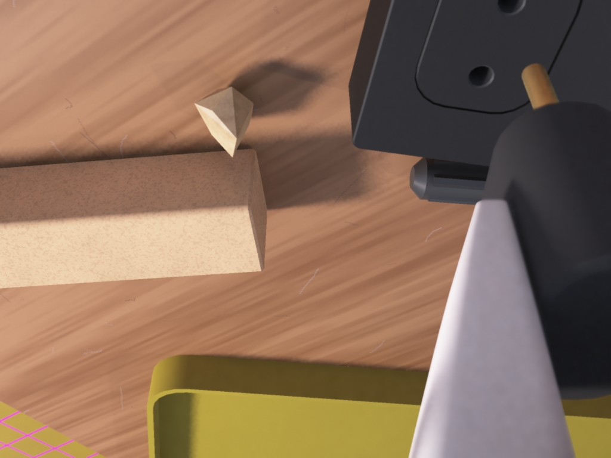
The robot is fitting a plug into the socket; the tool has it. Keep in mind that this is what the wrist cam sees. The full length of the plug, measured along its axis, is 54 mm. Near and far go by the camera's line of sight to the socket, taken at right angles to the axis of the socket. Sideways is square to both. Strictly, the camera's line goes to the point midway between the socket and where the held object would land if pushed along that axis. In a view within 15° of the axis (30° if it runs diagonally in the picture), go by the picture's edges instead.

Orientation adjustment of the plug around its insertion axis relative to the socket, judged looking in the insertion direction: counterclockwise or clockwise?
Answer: clockwise
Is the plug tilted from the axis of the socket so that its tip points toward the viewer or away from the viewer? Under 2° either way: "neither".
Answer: neither
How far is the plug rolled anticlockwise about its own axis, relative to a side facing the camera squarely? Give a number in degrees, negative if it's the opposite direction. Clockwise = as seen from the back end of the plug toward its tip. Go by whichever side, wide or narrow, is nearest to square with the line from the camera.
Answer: -27
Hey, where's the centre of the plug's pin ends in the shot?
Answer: [522, 113]
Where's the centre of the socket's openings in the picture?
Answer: [495, 41]
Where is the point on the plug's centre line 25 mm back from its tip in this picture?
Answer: [552, 201]
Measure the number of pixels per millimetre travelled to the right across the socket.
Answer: 4.7
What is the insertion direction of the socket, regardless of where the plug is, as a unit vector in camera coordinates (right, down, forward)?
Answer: [0.00, -0.71, 0.70]
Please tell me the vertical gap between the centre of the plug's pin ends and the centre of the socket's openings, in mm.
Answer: 27.5 mm
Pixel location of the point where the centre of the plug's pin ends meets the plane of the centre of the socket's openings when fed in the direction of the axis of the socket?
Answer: [496, 39]
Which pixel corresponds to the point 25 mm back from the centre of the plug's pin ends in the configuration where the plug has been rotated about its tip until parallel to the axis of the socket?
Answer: [552, 201]
